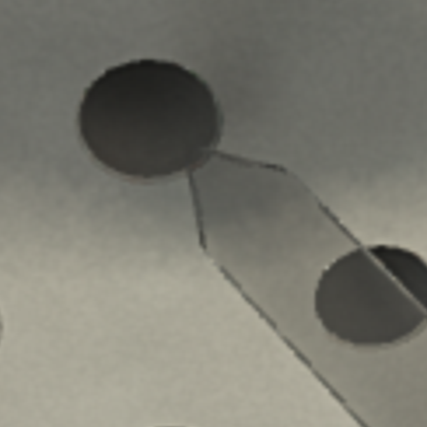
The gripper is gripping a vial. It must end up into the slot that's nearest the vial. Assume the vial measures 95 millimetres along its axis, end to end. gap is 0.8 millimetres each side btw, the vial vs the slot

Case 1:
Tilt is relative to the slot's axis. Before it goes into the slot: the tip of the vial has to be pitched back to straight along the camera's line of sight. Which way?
Away from the lens
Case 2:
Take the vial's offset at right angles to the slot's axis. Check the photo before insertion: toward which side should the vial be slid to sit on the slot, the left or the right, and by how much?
The left, 4 mm
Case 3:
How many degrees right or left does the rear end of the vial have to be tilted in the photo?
21° left.
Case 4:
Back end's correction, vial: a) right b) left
b
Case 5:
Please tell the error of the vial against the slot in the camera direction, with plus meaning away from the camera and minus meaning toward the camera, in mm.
+4 mm
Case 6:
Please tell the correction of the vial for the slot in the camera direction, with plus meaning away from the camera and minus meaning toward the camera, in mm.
-4 mm
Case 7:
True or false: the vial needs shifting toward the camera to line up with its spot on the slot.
True
